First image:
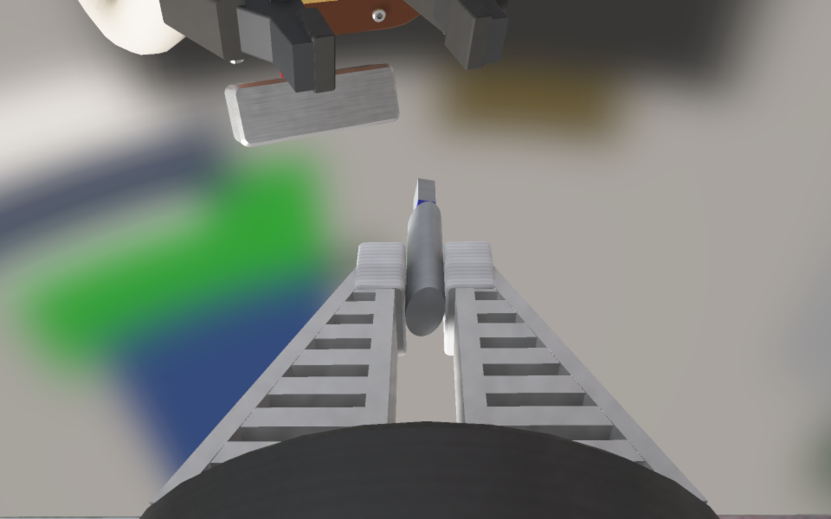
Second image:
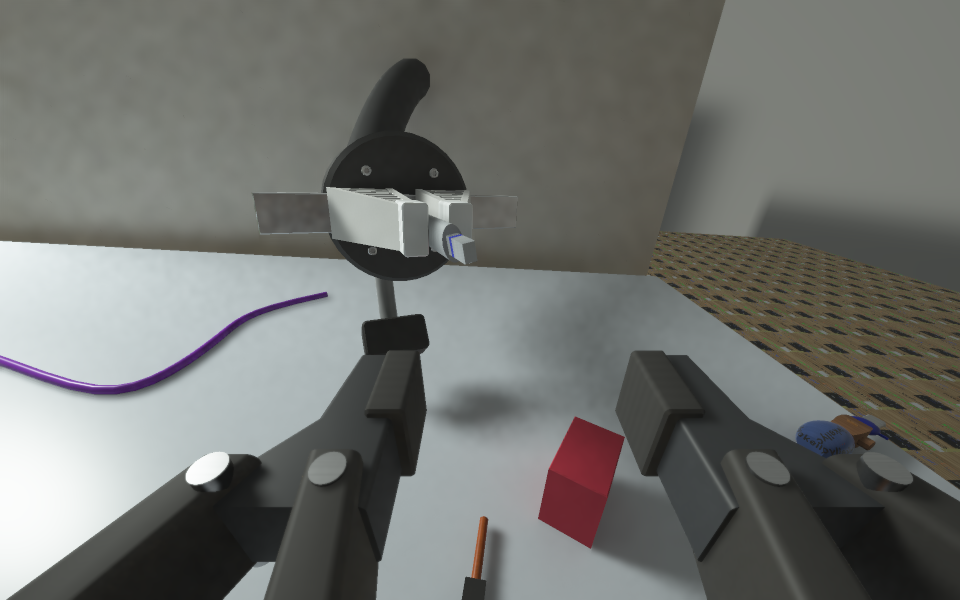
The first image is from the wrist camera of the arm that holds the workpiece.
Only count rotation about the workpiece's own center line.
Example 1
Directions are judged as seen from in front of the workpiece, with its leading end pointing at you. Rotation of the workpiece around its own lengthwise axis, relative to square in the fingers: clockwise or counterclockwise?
Counterclockwise
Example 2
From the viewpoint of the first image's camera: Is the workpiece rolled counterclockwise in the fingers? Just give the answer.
No
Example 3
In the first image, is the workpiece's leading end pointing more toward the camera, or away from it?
Away
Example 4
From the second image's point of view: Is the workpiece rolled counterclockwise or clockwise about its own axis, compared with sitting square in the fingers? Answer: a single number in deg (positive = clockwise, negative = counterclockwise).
-11
